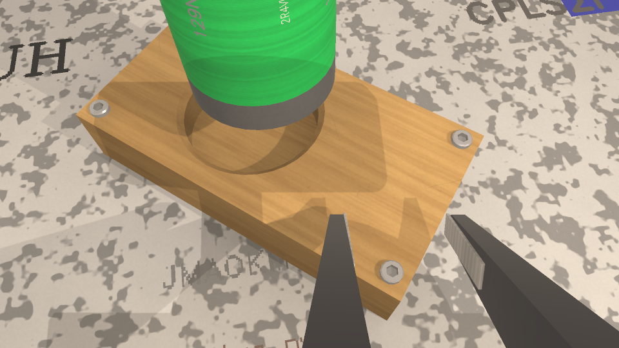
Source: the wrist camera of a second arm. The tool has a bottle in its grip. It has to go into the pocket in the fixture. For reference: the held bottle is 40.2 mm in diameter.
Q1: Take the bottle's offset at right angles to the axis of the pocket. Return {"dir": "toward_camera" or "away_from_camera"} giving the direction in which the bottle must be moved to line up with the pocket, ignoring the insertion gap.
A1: {"dir": "away_from_camera"}

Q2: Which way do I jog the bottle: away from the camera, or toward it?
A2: away

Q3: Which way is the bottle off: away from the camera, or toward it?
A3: toward

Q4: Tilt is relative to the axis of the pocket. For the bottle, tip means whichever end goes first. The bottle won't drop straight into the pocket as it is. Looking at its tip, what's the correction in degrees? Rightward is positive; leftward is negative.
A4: -2°

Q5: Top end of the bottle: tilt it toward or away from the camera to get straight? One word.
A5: toward

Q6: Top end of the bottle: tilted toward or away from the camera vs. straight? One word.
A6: away

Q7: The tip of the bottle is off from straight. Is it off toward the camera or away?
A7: toward

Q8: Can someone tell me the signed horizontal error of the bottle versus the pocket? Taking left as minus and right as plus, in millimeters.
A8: +5.3 mm

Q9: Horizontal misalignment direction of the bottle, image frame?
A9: right

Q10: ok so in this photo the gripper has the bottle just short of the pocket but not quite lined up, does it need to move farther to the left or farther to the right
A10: farther to the left
